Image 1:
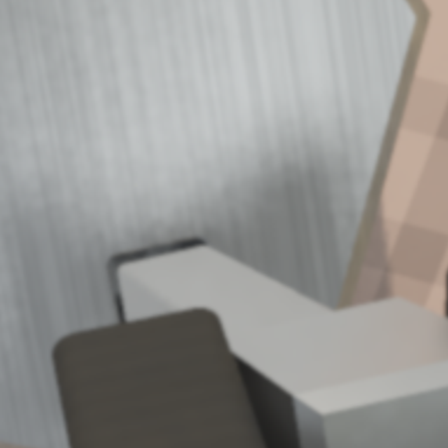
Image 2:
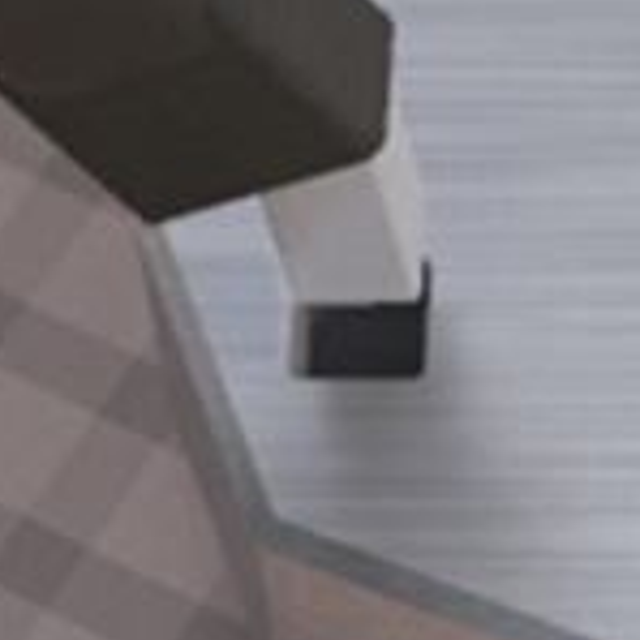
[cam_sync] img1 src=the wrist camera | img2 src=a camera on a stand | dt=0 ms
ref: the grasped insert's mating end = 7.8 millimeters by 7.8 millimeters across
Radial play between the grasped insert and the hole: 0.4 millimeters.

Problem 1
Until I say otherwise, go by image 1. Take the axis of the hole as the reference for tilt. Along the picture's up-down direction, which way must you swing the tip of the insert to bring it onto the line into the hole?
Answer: Downward

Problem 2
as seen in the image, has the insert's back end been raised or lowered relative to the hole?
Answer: it's been lowered.

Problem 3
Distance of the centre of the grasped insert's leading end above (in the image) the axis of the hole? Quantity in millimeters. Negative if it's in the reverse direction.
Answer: 0.5

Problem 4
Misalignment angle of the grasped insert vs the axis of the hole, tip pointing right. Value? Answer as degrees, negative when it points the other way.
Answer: -7
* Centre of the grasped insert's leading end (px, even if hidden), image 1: (169, 299)
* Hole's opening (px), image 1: (164, 294)
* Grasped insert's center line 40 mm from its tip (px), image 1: (330, 413)
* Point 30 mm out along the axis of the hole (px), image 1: (211, 351)
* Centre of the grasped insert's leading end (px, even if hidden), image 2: (360, 248)
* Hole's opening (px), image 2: (359, 318)
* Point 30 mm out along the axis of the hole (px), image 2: (318, 47)
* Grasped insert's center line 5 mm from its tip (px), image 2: (348, 212)
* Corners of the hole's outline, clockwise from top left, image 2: (296, 259), (431, 260), (423, 377), (287, 377)
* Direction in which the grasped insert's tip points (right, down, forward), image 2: [0.10, 0.56, 0.82]
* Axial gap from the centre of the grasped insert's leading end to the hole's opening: 7.6 mm
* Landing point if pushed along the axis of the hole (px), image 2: (370, 313)
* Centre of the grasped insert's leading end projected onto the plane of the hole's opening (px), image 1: (159, 287)

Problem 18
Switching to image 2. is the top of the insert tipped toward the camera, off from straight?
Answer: yes
